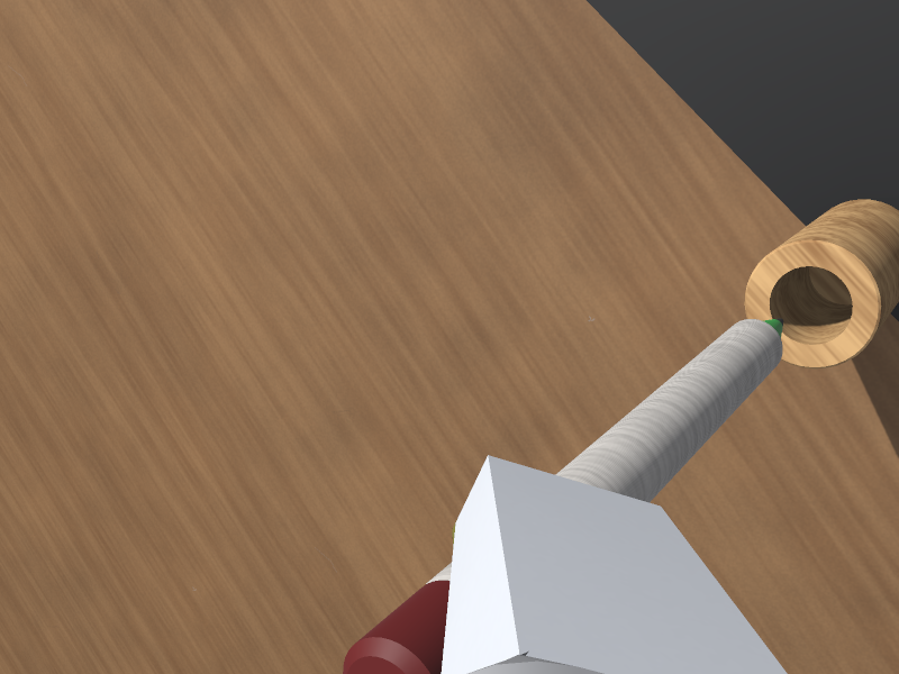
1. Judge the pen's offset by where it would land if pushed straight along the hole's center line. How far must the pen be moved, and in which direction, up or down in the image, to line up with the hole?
1.1 mm down
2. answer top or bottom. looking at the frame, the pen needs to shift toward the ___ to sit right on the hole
bottom
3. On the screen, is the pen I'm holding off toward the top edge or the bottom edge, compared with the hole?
top
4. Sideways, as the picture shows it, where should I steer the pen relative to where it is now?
Further right
